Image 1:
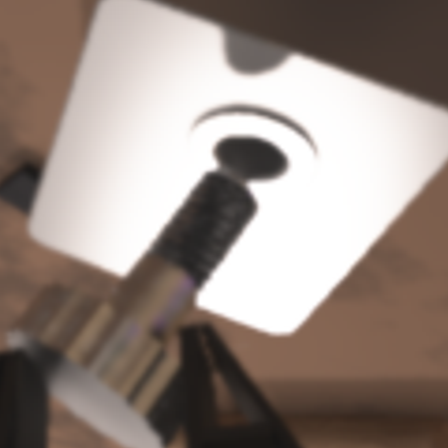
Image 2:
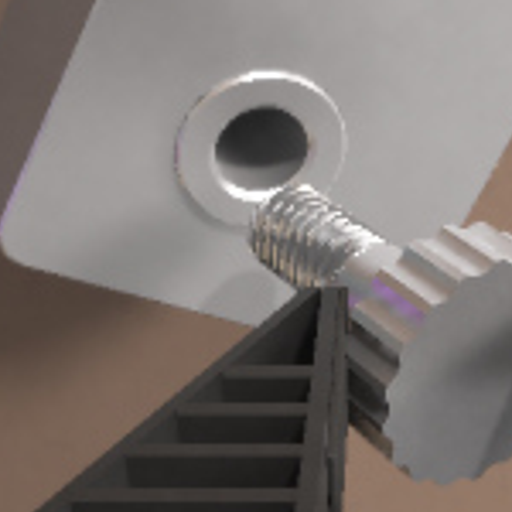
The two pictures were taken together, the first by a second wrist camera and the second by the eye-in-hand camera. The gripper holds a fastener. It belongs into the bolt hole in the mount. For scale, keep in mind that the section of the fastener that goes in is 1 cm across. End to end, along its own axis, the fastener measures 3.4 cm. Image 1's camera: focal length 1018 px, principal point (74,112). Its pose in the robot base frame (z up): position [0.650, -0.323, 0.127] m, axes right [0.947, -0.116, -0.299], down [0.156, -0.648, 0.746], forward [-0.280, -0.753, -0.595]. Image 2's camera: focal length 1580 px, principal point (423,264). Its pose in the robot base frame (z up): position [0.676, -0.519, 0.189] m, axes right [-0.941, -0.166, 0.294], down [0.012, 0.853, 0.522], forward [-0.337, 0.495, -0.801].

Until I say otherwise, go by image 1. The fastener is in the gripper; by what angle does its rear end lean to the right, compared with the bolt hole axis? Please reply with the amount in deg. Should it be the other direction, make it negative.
-18.9
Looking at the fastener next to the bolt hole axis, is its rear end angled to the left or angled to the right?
Left
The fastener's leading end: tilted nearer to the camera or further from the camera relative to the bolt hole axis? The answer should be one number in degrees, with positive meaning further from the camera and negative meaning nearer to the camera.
-7.4
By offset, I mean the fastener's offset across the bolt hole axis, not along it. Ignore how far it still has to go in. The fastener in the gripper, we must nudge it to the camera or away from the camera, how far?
Away from the camera, 3.7 mm.
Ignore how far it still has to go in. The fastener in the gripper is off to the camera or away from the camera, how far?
To the camera, 3.7 mm.
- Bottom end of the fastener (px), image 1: (232,190)
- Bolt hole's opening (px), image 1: (250,158)
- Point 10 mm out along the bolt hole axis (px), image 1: (236,215)
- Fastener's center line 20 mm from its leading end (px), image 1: (149,304)
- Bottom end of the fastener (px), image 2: (284,223)
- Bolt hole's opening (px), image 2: (263,153)
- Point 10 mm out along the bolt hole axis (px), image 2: (283,197)
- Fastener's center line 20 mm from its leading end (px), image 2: (395,306)
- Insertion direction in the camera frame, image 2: [-0.29, -0.52, 0.80]
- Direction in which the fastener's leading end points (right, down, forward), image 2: [-0.61, -0.42, 0.67]
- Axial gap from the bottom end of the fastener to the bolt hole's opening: 8.8 mm
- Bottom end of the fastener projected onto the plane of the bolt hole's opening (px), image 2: (266,184)
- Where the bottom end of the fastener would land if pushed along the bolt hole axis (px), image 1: (245,141)
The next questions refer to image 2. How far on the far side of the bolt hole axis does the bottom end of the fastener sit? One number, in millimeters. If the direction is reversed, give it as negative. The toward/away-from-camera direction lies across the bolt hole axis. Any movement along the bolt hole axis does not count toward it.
3.8
